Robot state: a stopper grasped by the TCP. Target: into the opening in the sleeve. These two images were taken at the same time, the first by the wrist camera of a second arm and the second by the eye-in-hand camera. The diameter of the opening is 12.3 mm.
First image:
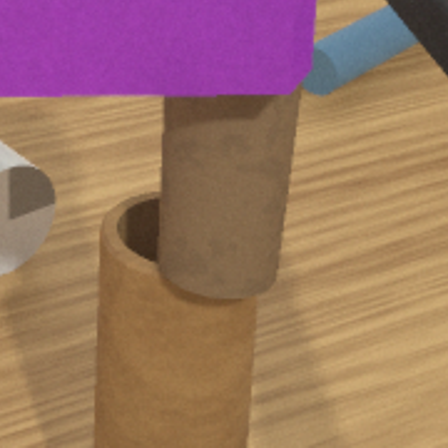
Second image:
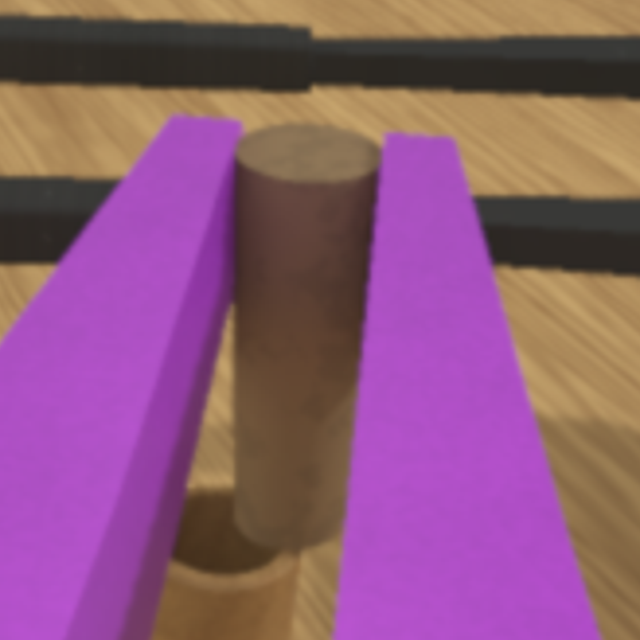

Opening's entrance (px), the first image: x=180, y=230
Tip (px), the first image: x=217, y=266
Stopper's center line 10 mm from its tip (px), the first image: x=225, y=166
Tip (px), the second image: x=290, y=515
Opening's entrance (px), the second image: x=221, y=532
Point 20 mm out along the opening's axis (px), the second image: x=239, y=351
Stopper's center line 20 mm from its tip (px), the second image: x=299, y=332
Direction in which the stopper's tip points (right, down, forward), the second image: [-0.07, 0.90, 0.44]
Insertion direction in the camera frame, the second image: [-0.13, 0.88, 0.46]
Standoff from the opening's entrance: 0.5 mm
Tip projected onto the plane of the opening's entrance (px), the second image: x=289, y=519
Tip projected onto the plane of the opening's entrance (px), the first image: x=216, y=270
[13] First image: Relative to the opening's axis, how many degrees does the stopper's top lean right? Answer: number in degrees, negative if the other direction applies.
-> 1
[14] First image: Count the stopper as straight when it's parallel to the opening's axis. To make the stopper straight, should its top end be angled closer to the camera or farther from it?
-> It should be angled closer to the camera.
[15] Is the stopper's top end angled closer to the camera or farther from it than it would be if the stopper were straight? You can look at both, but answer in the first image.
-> It's angled farther from the camera.
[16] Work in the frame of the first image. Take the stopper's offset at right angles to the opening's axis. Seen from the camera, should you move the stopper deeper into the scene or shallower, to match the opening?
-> Deeper
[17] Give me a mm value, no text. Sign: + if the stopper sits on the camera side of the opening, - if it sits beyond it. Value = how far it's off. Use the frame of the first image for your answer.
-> 6.0
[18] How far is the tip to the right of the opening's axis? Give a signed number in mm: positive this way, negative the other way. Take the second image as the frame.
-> 6.3
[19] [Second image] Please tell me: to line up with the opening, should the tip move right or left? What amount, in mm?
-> 6.3 mm left
